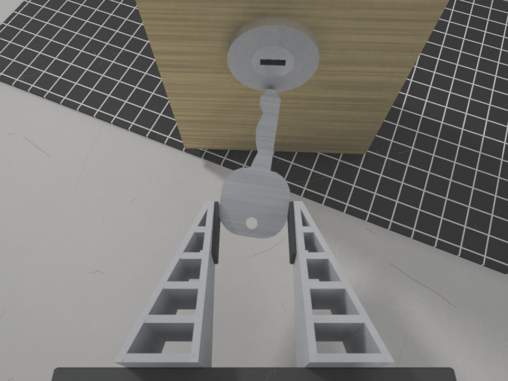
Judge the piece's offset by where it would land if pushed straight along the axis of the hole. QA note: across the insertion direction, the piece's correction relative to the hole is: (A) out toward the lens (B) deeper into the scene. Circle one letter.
A
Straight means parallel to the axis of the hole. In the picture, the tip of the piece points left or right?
right
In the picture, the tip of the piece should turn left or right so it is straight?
left
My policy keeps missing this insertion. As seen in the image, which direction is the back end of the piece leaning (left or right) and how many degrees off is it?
Left, 7 degrees
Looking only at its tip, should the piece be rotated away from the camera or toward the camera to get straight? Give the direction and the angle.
Away from the camera, 20°
